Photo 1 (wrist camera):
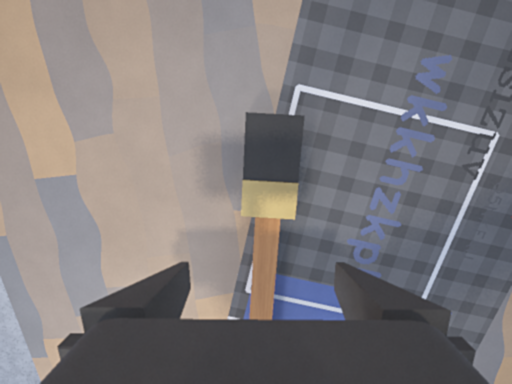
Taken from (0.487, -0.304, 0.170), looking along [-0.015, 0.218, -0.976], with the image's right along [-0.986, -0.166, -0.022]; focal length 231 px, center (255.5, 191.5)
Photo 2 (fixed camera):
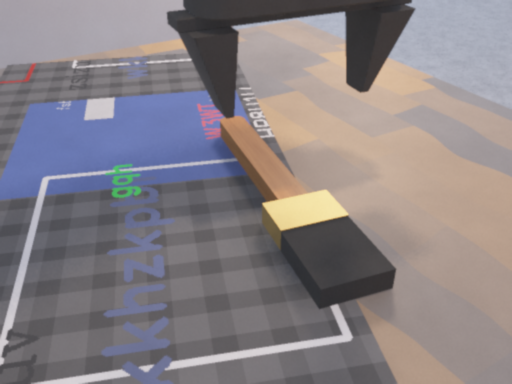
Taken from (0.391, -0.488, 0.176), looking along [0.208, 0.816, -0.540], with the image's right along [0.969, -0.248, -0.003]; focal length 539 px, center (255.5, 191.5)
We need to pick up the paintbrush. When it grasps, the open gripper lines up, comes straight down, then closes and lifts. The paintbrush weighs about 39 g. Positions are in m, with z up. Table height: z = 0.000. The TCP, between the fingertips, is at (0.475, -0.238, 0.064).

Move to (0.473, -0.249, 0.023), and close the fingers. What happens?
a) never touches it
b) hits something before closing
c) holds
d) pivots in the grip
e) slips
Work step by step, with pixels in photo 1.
Open fingertips: (212, 226) and (322, 226)
Their height above the table: 0.023 m
Way in: clear.
Between the pads: nothing. They close 0.010 m short of it.
Answer: a

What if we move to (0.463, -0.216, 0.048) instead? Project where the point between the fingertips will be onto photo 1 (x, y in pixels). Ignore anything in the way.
(274, 295)

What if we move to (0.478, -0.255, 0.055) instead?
(261, 236)

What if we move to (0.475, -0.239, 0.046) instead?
(262, 255)

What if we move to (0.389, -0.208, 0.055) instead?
(397, 335)

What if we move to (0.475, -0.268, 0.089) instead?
(275, 242)

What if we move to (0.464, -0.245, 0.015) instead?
(278, 229)

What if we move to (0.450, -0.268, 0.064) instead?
(322, 228)

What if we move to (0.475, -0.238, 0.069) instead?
(261, 281)
